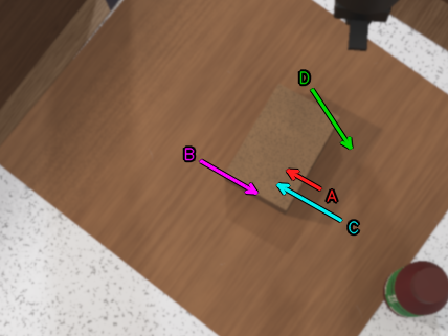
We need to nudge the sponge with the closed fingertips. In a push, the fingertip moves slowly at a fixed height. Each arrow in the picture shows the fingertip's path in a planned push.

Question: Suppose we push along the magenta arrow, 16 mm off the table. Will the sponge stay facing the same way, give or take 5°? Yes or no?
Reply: No

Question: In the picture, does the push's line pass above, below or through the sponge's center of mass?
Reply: Below it

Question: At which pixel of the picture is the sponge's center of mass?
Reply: (282, 149)

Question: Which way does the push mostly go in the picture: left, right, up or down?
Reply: right
